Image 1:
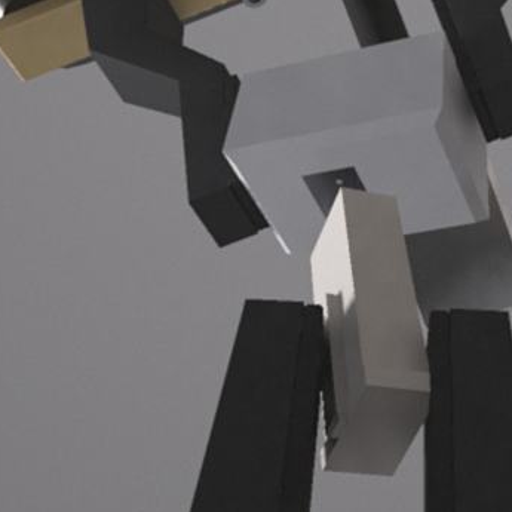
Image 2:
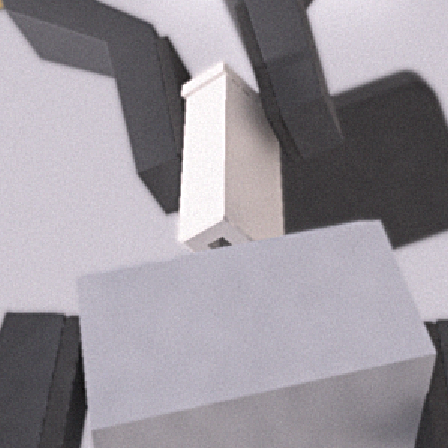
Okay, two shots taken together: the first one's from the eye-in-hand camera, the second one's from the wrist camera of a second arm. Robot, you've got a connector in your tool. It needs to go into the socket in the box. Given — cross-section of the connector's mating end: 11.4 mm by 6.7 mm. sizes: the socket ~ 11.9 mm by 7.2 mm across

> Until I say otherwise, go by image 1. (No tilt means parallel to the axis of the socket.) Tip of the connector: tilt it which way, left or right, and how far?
10° to the right
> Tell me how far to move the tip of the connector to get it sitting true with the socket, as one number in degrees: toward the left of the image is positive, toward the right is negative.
-10°
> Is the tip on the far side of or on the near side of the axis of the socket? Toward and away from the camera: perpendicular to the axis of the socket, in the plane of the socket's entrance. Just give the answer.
near side
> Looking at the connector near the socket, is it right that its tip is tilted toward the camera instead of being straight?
No
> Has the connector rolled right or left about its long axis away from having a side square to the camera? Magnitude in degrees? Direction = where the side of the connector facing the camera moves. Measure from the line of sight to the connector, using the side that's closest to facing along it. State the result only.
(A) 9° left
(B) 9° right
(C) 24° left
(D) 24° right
D
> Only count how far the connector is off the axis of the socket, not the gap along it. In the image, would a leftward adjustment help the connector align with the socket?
Yes
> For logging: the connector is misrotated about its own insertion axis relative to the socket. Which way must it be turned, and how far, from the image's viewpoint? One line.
counterclockwise 39 degrees
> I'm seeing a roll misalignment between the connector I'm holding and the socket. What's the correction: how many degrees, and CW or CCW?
39° CCW
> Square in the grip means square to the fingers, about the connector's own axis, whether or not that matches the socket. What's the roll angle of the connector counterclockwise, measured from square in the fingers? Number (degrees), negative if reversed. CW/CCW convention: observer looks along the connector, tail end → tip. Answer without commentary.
-18
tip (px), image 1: (352, 225)
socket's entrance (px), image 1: (343, 201)
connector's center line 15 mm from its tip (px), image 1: (366, 331)
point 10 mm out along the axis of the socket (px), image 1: (335, 265)
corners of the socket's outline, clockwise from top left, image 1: (301, 176), (353, 166), (384, 225), (334, 233)
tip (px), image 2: (232, 255)
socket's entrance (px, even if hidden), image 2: (208, 303)
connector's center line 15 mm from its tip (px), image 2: (232, 160)
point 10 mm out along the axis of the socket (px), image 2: (191, 225)
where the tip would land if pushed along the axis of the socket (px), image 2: (252, 331)
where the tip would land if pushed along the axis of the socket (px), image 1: (359, 161)
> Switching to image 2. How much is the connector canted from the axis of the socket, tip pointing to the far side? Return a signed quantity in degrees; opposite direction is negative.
-4
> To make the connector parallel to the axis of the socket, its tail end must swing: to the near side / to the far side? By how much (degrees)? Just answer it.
4° to the near side
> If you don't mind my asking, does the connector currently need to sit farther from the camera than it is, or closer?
closer
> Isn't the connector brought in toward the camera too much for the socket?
No
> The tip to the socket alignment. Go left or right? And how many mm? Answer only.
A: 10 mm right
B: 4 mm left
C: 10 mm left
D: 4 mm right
B
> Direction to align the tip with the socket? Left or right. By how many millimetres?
4 mm left
